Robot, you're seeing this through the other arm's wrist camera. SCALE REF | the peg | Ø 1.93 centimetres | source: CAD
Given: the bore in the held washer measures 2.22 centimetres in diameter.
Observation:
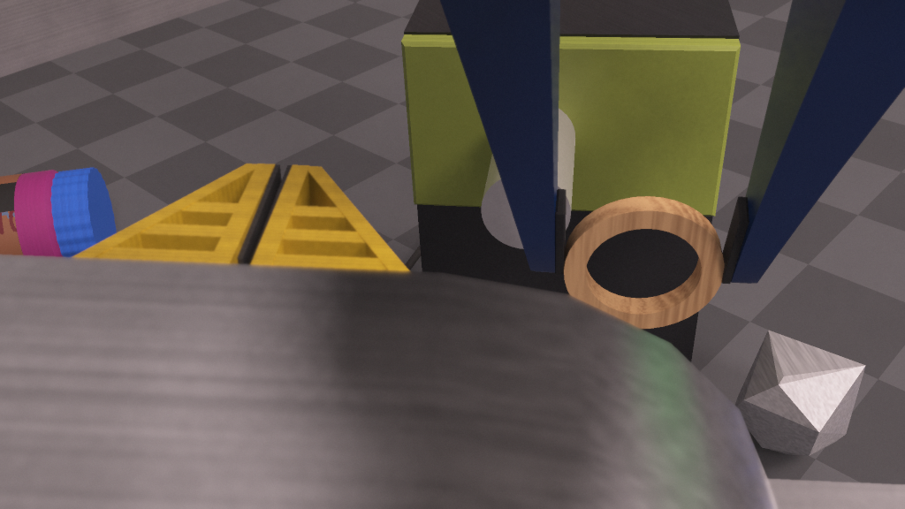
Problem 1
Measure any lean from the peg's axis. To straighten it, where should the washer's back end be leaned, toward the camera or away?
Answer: It should be leaned toward the camera.

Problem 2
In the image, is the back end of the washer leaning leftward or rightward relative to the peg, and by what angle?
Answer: Rightward, 2°

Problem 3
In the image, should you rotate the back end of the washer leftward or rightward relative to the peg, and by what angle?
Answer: Leftward, 2°

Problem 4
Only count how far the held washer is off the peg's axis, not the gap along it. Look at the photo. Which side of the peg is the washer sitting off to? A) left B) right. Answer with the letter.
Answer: B
